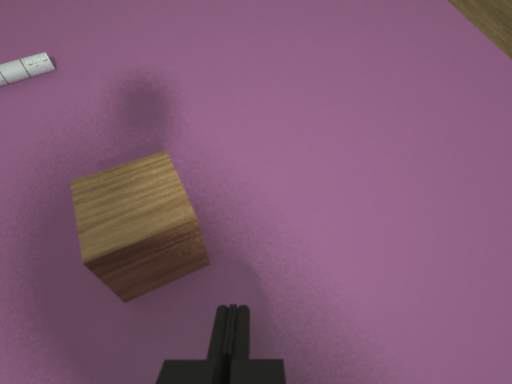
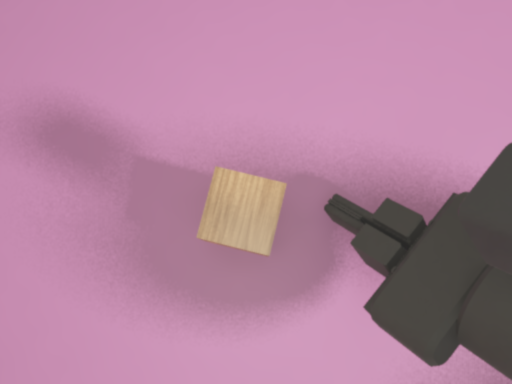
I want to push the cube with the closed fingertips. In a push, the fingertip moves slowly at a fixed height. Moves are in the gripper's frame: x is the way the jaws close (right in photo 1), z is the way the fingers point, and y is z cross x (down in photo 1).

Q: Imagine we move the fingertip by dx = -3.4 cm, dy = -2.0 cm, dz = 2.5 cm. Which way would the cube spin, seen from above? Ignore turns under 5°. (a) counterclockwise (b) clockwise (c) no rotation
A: c

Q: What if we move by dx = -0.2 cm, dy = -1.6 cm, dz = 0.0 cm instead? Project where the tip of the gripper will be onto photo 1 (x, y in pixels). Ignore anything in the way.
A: (227, 291)
